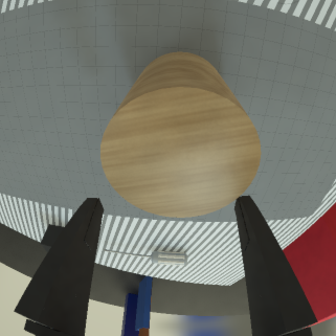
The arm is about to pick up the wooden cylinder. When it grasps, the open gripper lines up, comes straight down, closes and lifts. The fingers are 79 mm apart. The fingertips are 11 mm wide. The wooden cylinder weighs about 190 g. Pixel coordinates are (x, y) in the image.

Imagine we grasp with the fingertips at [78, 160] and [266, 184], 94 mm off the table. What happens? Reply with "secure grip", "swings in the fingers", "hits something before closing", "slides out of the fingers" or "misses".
misses
